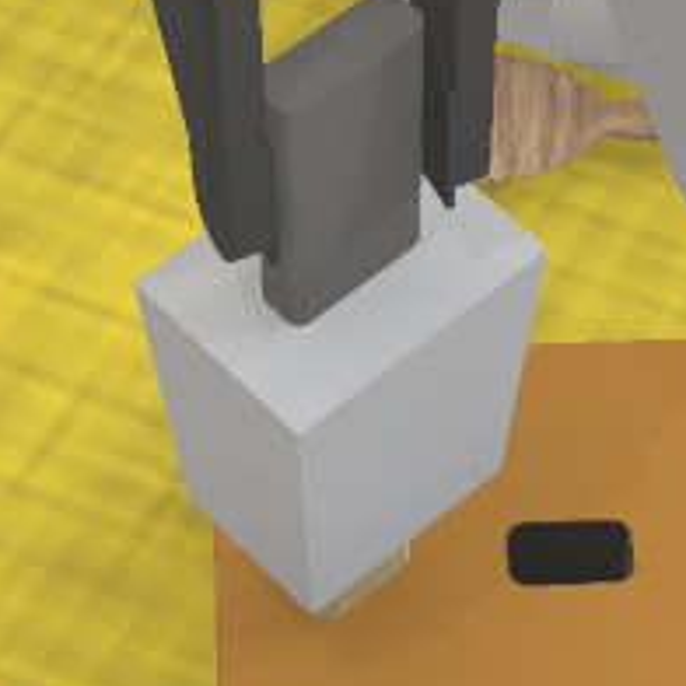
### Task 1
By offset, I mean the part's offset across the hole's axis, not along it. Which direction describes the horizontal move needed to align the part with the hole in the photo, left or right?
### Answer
Right

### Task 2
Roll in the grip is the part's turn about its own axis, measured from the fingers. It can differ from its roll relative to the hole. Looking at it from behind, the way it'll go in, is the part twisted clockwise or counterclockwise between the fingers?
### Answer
counterclockwise

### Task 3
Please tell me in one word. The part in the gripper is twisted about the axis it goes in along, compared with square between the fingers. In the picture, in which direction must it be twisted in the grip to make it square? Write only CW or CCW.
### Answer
CW

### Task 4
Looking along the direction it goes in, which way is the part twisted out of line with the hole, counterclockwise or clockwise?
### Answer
It's twisted 40° counterclockwise out of line.

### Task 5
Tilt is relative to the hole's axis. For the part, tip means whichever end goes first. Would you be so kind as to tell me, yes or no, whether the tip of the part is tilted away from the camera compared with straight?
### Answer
Yes

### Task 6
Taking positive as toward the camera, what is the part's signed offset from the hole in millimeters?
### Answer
+4.2 mm

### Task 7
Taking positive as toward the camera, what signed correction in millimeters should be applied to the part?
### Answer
-4.2 mm
